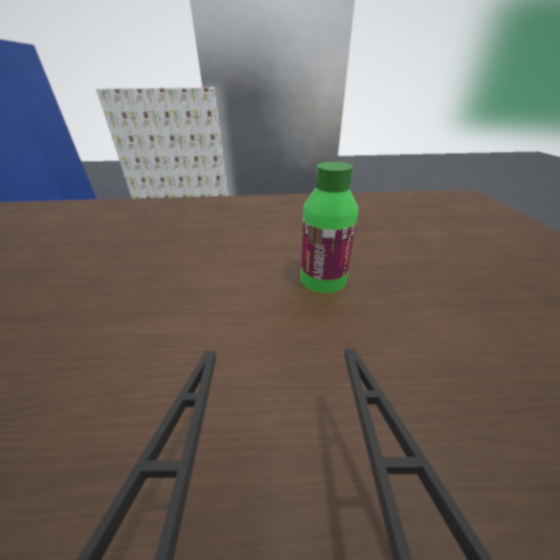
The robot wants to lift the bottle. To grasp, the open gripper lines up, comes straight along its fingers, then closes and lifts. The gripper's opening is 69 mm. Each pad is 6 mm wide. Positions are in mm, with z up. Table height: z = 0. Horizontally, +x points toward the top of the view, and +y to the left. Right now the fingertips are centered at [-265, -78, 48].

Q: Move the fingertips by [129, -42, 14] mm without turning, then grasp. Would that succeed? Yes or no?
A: Yes

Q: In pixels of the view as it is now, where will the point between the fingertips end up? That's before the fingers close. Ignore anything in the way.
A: [327, 225]

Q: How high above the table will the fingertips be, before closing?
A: 62 mm

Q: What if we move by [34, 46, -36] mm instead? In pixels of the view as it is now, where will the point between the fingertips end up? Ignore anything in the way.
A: [216, 348]

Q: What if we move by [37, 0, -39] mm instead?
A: [280, 347]
